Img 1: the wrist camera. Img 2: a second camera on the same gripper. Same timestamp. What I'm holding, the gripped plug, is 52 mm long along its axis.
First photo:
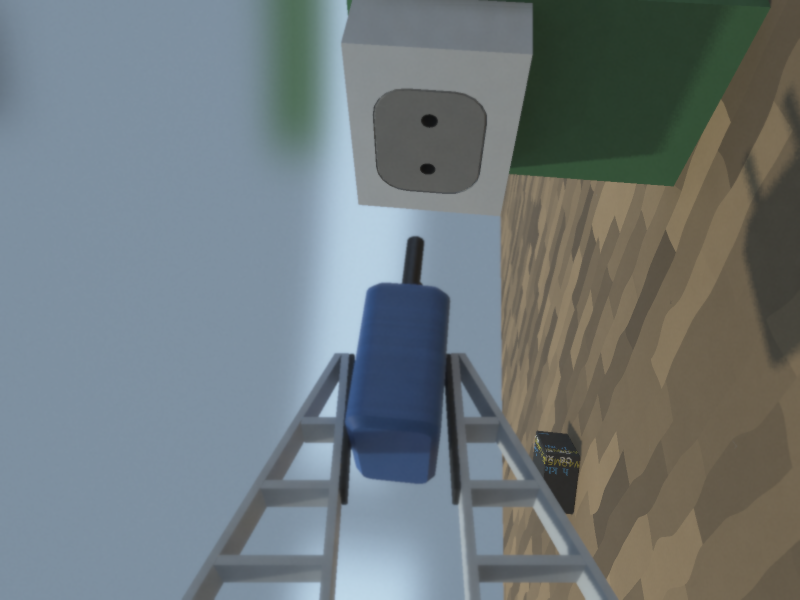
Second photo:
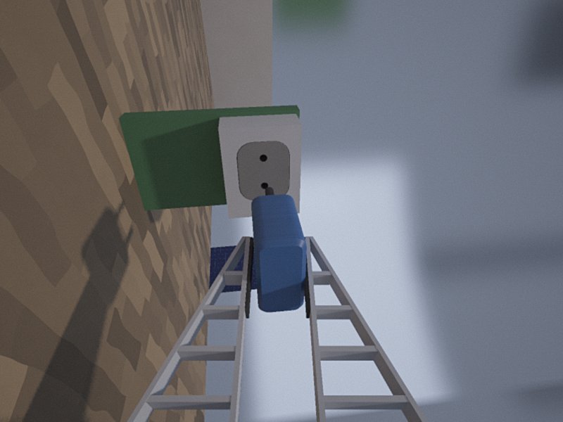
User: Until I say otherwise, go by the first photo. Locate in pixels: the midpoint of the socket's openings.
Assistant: (428, 146)
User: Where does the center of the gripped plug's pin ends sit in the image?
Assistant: (415, 262)
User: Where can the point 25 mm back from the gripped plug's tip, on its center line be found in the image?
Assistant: (406, 346)
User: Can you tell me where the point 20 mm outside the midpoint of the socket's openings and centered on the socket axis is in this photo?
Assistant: (422, 197)
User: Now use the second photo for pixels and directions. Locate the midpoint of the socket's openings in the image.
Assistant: (264, 172)
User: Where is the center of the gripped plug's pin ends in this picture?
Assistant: (269, 206)
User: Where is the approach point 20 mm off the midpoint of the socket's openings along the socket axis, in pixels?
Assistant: (266, 187)
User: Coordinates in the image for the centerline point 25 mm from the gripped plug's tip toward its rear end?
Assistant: (274, 236)
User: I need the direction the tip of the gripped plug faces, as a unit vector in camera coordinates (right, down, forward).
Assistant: [-0.11, -0.55, 0.83]
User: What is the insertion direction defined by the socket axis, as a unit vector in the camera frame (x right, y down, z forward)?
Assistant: [-0.11, -0.53, 0.84]
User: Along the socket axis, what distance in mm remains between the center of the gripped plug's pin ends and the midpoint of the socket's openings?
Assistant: 41.7 mm
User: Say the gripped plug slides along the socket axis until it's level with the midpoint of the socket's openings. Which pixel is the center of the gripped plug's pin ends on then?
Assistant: (263, 170)
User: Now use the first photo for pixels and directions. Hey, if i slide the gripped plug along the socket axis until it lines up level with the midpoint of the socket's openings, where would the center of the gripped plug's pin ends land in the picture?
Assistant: (429, 149)
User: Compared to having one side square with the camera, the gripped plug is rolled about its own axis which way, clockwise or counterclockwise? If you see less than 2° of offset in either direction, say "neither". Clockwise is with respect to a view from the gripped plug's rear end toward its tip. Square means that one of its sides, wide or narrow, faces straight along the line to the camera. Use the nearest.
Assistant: Counterclockwise
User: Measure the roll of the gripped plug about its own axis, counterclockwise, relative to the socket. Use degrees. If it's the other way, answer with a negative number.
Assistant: 0
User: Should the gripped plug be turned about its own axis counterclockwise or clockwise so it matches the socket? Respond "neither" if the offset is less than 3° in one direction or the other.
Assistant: neither
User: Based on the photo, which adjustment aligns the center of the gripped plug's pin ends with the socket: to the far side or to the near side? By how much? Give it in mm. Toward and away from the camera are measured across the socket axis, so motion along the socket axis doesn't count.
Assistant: 1.2 mm to the near side
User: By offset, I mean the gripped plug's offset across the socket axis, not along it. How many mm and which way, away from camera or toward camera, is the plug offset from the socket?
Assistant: 1.2 mm away from the camera.
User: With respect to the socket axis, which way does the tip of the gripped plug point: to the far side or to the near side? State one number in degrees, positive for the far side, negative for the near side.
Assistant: 1
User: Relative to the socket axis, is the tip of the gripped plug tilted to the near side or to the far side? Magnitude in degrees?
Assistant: 1° to the far side
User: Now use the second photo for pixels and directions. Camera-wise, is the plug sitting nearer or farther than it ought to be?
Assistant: nearer
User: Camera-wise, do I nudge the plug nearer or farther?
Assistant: farther
